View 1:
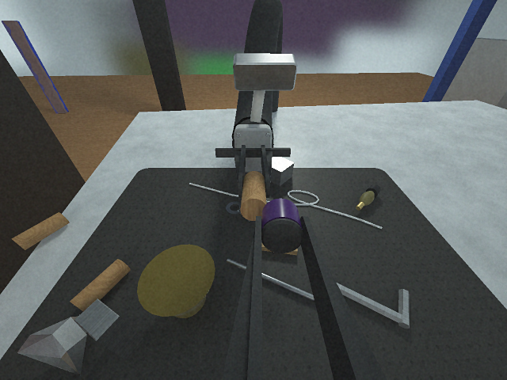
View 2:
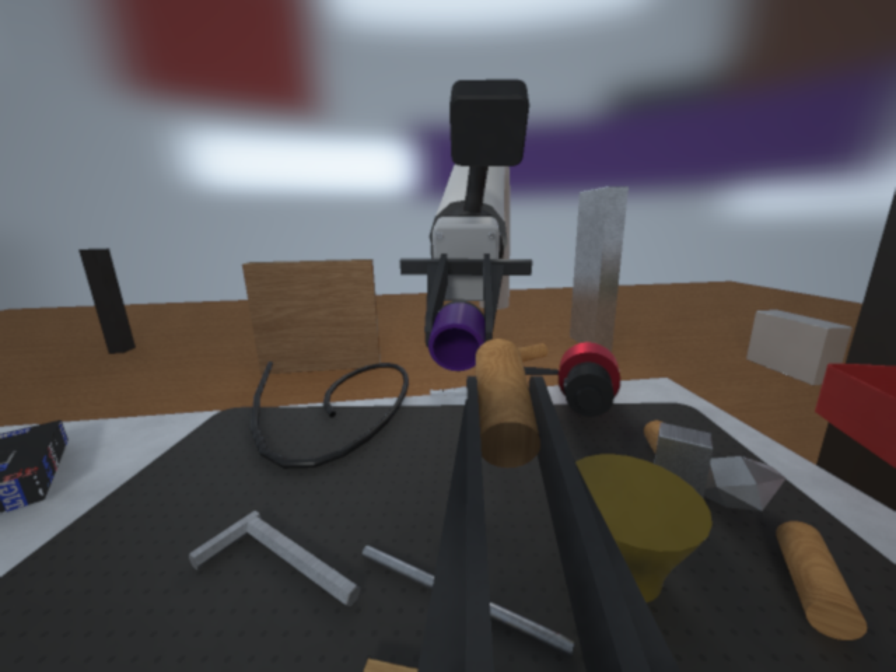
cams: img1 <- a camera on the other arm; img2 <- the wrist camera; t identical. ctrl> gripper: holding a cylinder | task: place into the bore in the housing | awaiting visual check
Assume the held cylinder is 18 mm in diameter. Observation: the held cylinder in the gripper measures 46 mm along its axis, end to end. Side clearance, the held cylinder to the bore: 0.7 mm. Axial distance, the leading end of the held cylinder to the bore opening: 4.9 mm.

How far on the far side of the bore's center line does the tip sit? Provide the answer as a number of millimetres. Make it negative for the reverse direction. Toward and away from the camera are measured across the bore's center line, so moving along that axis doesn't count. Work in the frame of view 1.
0.9
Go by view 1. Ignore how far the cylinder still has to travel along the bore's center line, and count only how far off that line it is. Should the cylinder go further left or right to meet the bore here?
right
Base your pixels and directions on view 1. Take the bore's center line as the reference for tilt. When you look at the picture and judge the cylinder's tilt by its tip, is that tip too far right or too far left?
The tip is too far right.
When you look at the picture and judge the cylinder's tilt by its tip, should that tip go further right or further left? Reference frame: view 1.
The tip should go further left.
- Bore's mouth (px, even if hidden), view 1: [280, 213]
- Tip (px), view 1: [253, 210]
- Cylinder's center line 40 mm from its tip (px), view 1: [254, 183]
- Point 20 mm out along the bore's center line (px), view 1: [278, 198]
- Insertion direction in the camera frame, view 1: [-0.04, 0.45, -0.89]
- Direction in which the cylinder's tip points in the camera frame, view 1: [0.02, 0.45, -0.89]
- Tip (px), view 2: [498, 358]
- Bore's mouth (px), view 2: [456, 348]
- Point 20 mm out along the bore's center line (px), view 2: [450, 376]
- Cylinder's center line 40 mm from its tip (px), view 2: [507, 430]
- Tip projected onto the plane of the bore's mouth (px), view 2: [498, 352]
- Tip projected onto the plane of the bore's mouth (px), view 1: [253, 214]
